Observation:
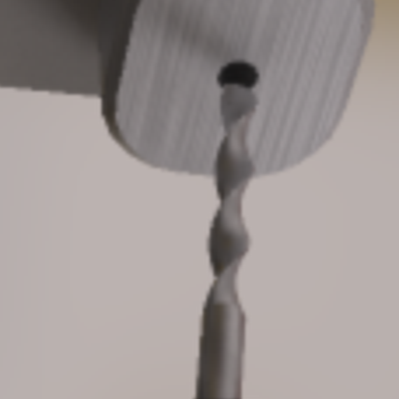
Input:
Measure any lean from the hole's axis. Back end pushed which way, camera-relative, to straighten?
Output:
Toward the camera.

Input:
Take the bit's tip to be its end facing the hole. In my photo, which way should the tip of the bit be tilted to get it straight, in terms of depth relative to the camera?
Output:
Away from the camera

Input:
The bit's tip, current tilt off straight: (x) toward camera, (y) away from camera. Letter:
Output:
x

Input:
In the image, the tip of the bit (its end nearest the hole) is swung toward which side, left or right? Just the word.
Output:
right
